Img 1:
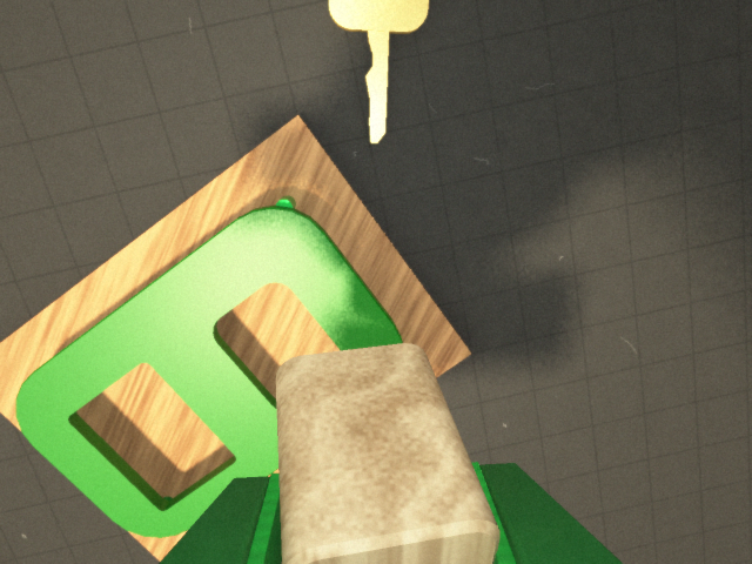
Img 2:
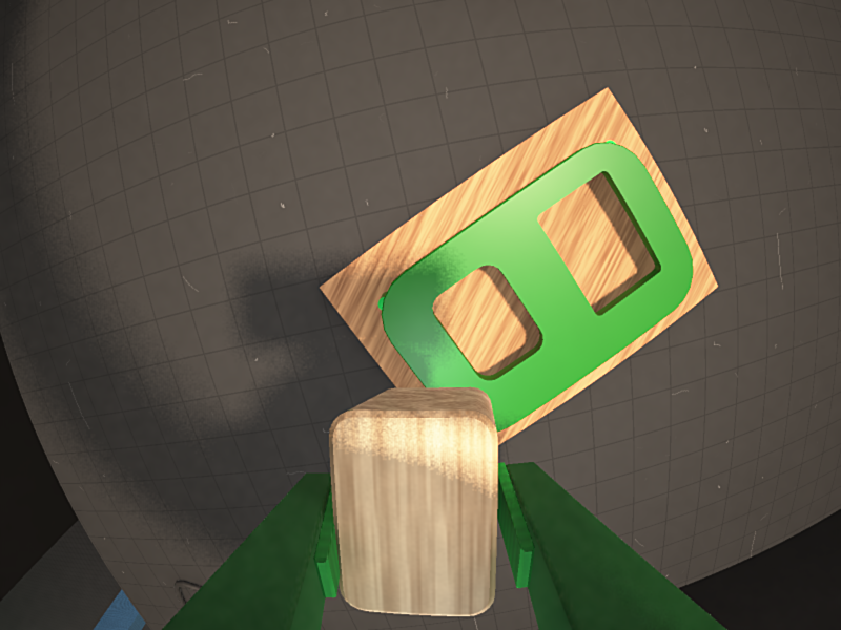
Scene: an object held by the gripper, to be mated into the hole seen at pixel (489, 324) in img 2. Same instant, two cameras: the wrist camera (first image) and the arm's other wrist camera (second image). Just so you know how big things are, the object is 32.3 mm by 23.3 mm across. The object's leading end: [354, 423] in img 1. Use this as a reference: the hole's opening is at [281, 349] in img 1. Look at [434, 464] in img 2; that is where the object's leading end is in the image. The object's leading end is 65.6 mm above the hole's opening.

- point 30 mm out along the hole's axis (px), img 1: [268, 398]
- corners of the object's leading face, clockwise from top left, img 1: [279, 358], [421, 341], [414, 474], [296, 493]
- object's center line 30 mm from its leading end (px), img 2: [414, 519]
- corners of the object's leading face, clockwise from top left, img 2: [380, 391], [487, 390], [487, 532], [385, 530]
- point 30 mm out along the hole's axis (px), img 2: [504, 351]
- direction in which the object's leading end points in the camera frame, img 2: [0.13, 0.06, 0.99]
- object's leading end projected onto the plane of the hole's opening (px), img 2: [431, 362]
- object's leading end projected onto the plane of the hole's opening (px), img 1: [347, 304]

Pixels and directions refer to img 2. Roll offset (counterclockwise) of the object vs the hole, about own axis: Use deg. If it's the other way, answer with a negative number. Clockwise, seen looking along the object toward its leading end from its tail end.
-33

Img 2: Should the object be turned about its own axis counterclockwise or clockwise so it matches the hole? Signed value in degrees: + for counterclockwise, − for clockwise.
33

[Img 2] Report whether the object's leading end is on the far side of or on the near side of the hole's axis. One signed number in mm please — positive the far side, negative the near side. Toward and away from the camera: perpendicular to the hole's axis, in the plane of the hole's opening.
8

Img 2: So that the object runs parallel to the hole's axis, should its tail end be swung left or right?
right

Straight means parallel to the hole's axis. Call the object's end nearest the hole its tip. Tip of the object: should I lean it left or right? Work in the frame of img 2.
Left.

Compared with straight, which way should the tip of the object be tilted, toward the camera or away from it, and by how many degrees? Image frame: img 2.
Toward the camera, 17°

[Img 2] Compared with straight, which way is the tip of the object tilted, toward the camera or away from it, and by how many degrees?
Away from the camera, 17°

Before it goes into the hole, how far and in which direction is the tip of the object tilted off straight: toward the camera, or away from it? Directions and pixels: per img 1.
15° toward the camera

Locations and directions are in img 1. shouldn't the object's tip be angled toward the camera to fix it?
no

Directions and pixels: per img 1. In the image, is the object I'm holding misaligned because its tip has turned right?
No
